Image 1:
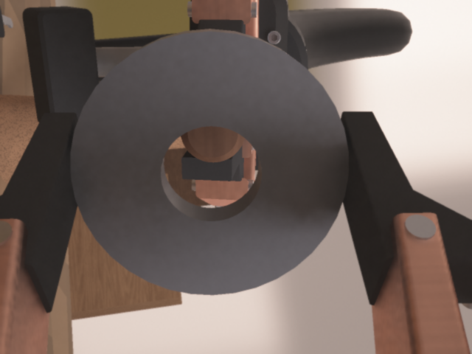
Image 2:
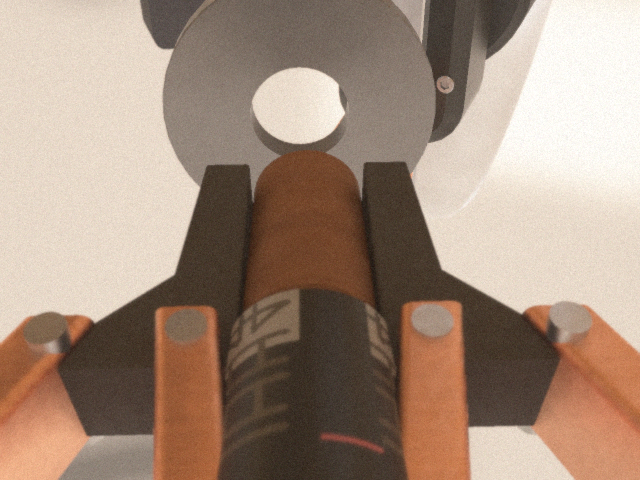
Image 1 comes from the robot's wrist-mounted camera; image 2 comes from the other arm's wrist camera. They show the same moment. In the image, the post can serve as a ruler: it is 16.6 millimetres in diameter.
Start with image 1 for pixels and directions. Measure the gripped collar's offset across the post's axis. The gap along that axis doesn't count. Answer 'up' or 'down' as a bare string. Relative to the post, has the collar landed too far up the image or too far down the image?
up

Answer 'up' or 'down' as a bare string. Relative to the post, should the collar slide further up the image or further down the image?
down
